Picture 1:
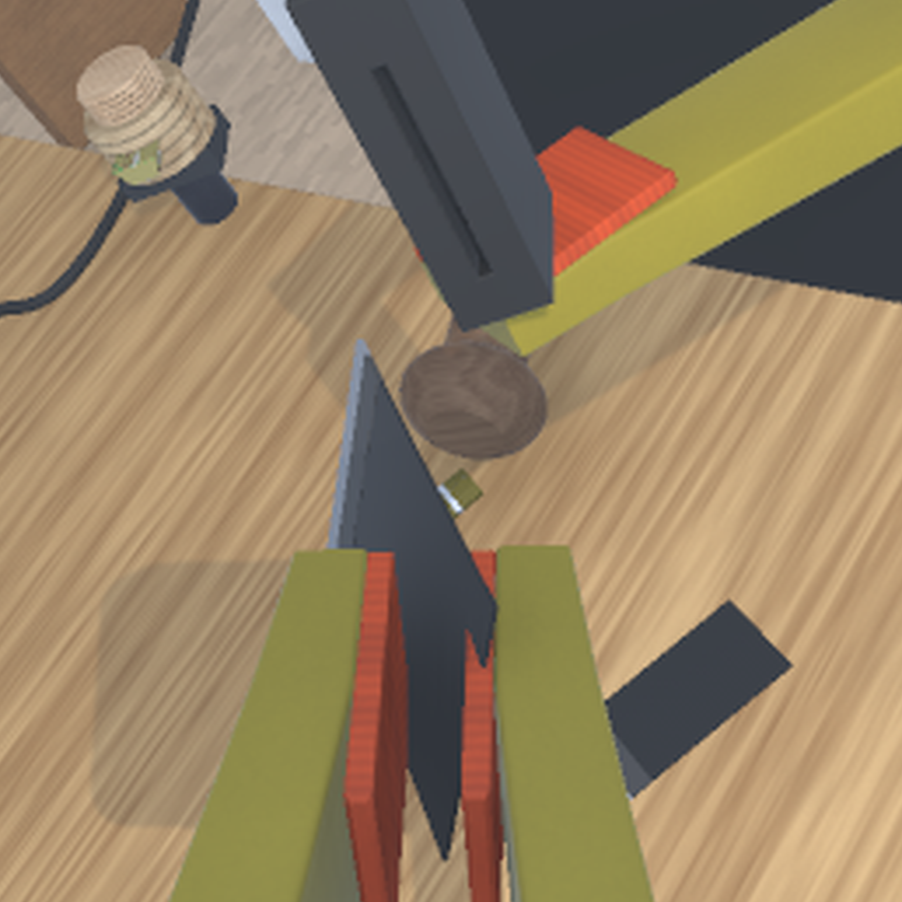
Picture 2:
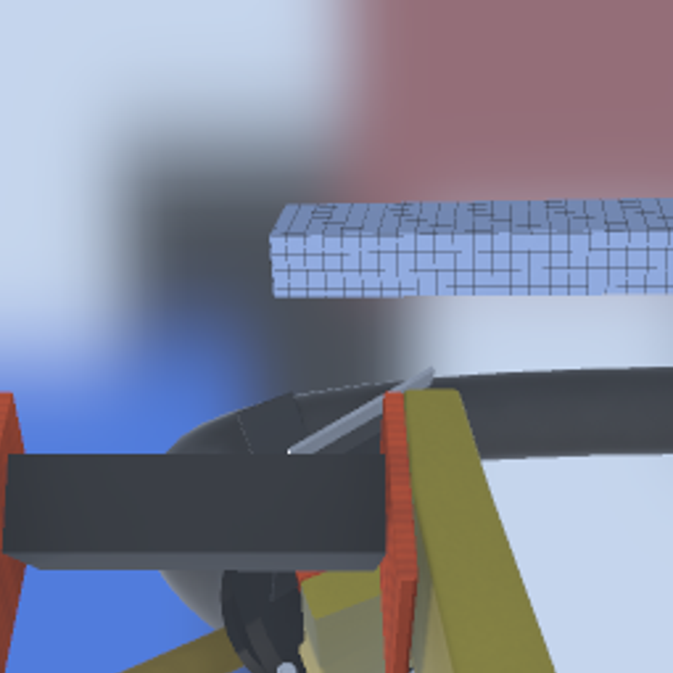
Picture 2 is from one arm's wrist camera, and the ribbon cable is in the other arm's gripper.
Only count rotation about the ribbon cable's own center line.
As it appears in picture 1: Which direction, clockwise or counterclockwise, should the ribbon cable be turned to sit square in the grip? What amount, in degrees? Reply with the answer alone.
counterclockwise, 12°
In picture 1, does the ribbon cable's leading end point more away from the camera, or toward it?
away
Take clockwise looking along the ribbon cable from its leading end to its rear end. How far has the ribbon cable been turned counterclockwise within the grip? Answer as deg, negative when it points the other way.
12
